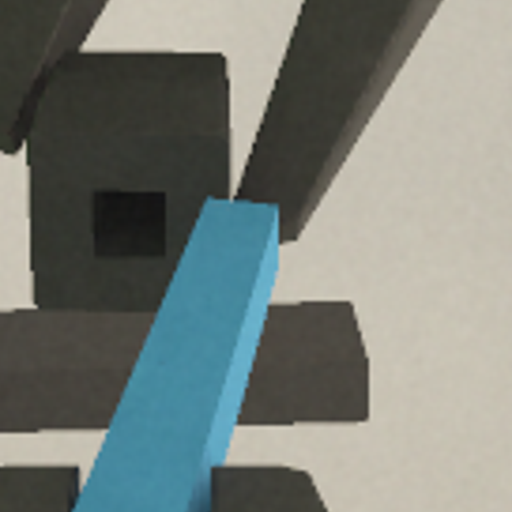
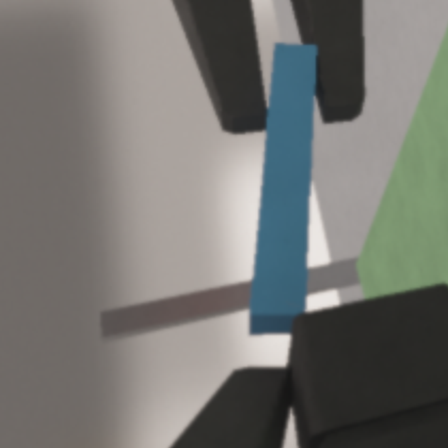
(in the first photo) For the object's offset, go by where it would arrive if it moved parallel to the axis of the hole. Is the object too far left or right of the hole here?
right
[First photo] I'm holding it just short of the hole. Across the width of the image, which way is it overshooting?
To the right.
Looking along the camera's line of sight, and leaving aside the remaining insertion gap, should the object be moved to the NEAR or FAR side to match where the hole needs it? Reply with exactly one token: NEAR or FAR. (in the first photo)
FAR
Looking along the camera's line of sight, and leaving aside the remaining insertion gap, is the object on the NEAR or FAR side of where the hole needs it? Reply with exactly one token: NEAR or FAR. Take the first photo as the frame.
NEAR
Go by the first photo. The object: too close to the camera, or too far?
Too close
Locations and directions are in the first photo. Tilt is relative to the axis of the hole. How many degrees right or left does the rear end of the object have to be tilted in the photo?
12° right.
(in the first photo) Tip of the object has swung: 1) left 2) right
2
